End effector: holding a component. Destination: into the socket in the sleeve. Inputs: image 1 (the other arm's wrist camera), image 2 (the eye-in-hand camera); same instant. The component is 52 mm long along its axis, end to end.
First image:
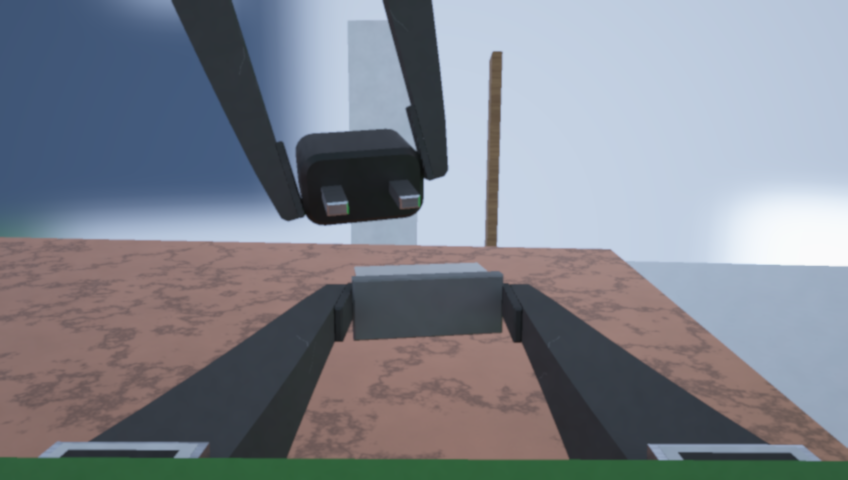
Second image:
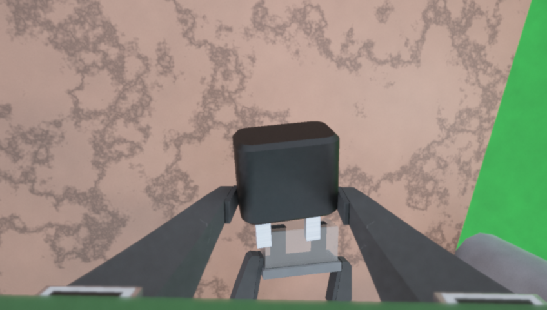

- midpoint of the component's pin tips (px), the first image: (374, 205)
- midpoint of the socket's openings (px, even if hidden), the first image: (416, 286)
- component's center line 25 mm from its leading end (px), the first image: (361, 182)
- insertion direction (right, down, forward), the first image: [0.16, 0.17, -0.97]
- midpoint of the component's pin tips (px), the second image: (288, 242)
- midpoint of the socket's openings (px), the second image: (298, 224)
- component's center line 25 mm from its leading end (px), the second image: (286, 192)
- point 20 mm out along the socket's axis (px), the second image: (299, 186)
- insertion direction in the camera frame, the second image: [0.00, 0.99, 0.16]
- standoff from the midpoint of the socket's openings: 1.6 mm
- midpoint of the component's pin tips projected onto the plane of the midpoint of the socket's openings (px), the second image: (288, 245)
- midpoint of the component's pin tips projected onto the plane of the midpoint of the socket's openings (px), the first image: (375, 206)
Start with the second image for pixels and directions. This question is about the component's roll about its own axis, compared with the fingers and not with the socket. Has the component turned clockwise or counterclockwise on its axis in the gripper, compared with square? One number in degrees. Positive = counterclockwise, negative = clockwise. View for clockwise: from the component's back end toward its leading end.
12
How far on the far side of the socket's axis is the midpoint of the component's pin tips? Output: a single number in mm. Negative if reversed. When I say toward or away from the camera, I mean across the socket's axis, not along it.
-27.4
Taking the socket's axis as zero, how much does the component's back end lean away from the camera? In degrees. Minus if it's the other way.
-13
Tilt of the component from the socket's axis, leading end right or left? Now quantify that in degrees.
2° right
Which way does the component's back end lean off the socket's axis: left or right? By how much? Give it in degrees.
2° left
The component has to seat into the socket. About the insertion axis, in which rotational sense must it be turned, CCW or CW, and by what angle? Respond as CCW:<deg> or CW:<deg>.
CCW:3
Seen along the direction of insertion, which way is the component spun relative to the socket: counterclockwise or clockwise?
It's spun clockwise.
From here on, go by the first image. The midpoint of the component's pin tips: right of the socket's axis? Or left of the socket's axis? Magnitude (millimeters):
12.5 mm left
